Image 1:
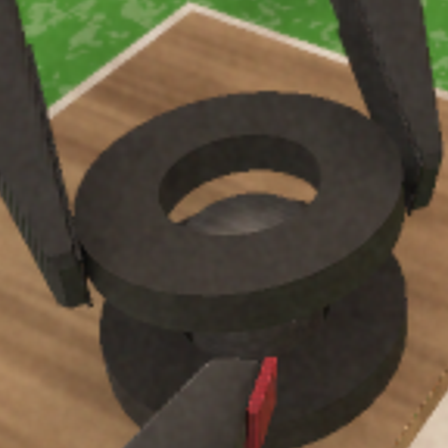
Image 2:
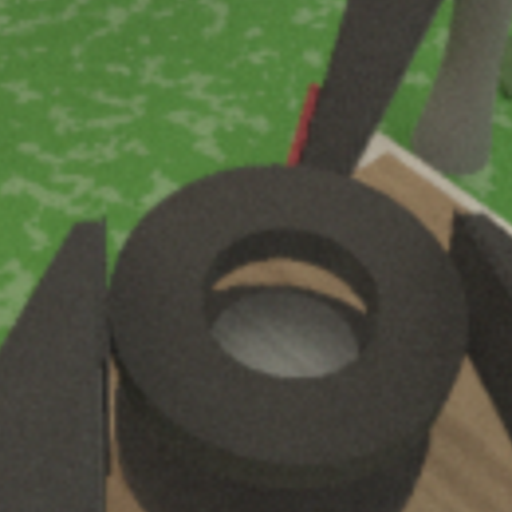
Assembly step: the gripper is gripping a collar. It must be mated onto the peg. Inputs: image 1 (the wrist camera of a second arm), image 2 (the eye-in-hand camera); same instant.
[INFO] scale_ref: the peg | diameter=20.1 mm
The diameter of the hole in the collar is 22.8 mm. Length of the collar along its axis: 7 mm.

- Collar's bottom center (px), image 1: (246, 219)
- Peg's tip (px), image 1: (247, 239)
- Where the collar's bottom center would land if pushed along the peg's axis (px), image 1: (248, 239)
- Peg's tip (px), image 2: (283, 349)
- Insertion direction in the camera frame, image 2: [0.02, 0.65, 0.76]
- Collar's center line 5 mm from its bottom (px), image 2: (289, 307)
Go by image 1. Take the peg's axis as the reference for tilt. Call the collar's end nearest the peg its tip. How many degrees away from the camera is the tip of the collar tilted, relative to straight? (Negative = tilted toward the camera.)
-4°
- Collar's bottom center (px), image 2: (285, 330)
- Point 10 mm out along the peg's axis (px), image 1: (241, 188)
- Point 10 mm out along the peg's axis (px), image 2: (291, 300)
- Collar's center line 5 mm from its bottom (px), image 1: (242, 191)
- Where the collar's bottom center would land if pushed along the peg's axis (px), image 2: (282, 349)
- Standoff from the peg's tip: 4.0 mm
